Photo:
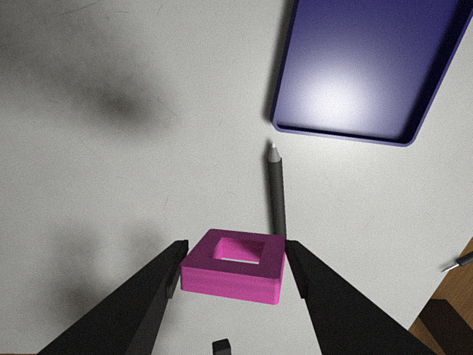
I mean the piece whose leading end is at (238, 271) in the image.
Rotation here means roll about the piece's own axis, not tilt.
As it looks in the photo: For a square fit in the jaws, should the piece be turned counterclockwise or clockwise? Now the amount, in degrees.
Counterclockwise, 13.3°

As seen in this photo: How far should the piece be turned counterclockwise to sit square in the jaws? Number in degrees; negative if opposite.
13.3

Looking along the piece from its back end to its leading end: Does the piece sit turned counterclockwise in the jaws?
No
